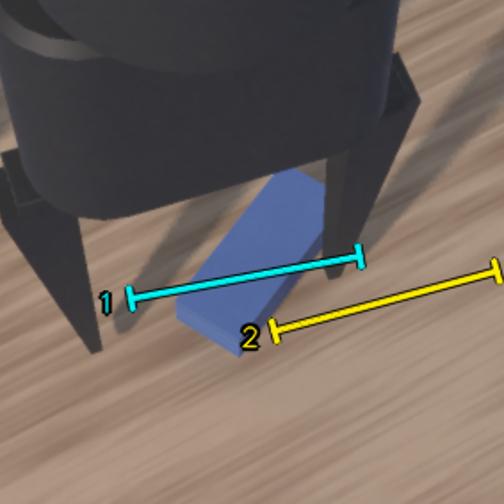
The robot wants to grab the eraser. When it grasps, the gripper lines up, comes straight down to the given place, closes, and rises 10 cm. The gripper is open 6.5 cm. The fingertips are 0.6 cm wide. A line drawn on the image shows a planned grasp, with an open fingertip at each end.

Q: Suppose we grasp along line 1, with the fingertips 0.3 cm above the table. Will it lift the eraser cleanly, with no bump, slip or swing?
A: Yes
